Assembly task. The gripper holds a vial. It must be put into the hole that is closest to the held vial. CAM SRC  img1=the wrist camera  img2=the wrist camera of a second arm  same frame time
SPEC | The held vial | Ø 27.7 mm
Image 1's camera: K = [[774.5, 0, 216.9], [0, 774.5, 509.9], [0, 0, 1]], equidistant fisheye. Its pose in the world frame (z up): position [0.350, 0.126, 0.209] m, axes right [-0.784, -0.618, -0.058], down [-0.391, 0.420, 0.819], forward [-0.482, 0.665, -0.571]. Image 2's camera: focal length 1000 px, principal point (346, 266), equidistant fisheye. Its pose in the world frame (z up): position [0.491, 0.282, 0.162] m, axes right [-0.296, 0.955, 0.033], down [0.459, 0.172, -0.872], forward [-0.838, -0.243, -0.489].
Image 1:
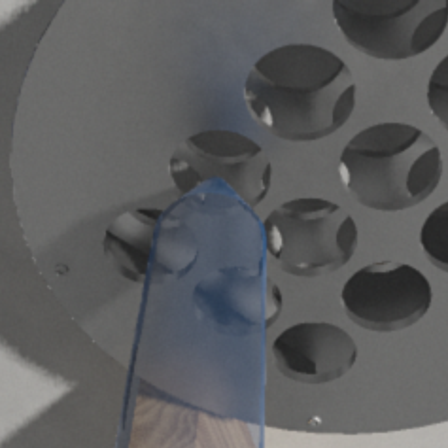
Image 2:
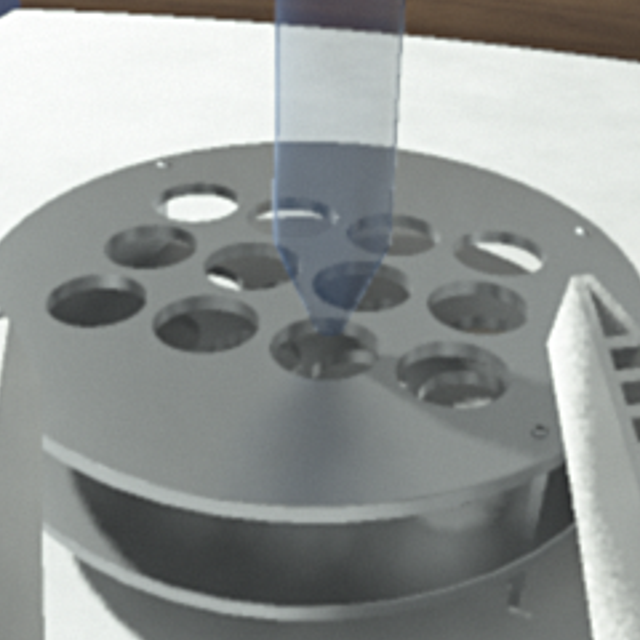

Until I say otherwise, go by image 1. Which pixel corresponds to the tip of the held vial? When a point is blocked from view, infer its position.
(214, 187)
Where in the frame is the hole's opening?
(219, 174)
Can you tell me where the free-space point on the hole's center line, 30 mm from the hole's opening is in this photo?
(212, 235)
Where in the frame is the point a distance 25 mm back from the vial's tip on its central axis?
(209, 240)
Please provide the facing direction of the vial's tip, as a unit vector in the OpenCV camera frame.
[0.05, -0.82, 0.57]
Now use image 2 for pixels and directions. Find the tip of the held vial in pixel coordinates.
(329, 328)
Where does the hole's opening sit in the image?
(325, 347)
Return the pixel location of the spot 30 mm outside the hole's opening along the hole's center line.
(328, 242)
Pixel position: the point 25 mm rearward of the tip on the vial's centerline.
(332, 239)
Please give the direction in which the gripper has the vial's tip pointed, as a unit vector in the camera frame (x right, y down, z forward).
[-0.04, 0.88, 0.48]
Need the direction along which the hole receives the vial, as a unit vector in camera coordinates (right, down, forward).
[-0.03, 0.87, 0.49]
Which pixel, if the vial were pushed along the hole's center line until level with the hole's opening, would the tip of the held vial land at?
(328, 349)
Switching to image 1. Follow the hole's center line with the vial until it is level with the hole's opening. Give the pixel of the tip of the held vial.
(216, 176)
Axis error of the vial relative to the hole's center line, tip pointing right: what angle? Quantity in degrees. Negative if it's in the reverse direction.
-1
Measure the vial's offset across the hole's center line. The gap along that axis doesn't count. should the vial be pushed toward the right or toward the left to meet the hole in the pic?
toward the right
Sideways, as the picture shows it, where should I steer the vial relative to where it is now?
Further right
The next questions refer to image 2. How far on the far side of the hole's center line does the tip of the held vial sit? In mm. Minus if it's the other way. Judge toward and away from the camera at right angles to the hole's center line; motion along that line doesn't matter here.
-0.7
